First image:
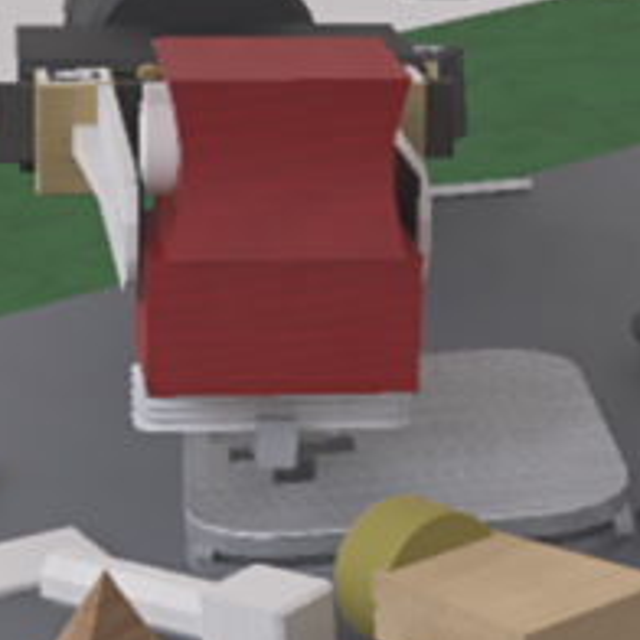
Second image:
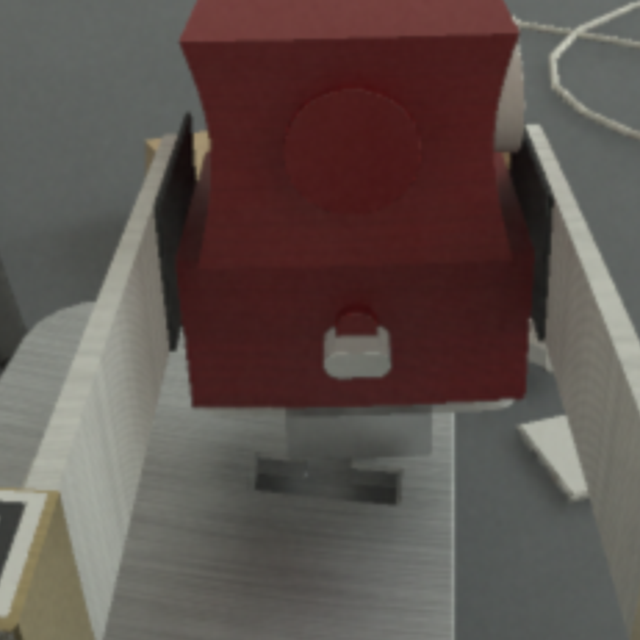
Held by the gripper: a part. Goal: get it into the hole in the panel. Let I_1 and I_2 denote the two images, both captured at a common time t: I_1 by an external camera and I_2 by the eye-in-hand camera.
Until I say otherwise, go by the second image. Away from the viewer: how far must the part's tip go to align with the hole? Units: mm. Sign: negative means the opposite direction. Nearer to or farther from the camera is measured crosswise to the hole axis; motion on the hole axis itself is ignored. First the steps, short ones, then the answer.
The second image: tip at [358, 417], hole at [330, 450]
The first image: tip at [270, 449], hole at [292, 461]
Let g be the gap along the axis, d the offset away from the second image's camera, and s the offset to the right in the second image
s ≈ 4.4 mm
In the second image it looks 6.3 mm out along the axis: 0.76 g + 0.65 d - 0.01 s = 6.3
In the first image it looks 2.7 mm out along the axis: 0.94 g - 0.33 d - 0.01 s = 2.7
Solving: g = 4.5 mm, d = 4.5 mm
Final answer: -4.5

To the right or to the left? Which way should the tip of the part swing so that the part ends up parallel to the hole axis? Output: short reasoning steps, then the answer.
Tip at [358, 417]
50 mm back along its center line: [352, 163]
If it were straight, that would be at [384, 165]
The difference has a component of 31.5 px to the left
At about 6.45 px/mm, that's 31.5 / 6.45 = 4.9 mm
Its top leans asin(4.9 / 50) = 6° that way, so its tip points to the right
Final answer: Left

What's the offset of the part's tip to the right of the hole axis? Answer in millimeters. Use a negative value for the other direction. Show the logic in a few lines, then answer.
Tip at [358, 417], hole at [330, 450]
Gap along the axis ≈ 4.5 mm
Pushed straight in, it lands at [356, 436]
Its miss has a component of 25.2 px to the right
Scale that way ≈ 5.69 px/mm
Offset = 25.2 / 5.69 = 4.4 mm
Final answer: 4.4

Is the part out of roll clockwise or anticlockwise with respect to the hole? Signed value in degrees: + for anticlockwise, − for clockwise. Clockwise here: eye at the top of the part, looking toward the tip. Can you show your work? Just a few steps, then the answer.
Across its tip, its midline runs from [294, 418] to [423, 415]
Matched to the hole, that would run from [294, 415] to [423, 418]
So it's rolled about 5° anticlockwise
Final answer: 5
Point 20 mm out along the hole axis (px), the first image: [285, 365]
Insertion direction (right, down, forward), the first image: [0.09, 0.95, 0.29]
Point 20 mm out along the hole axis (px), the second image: [338, 359]
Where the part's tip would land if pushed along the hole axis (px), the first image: [271, 470]

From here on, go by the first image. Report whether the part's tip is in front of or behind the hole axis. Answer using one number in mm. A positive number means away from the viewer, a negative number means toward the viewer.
-4.6

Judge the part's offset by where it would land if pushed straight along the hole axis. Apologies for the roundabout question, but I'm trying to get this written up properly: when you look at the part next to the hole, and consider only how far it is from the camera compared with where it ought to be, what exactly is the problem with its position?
It's too close to the camera

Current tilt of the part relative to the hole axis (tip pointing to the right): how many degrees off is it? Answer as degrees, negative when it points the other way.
-6

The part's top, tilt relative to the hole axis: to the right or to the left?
Right

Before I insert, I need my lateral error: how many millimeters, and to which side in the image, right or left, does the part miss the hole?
4.3 mm, left

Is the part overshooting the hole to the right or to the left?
left
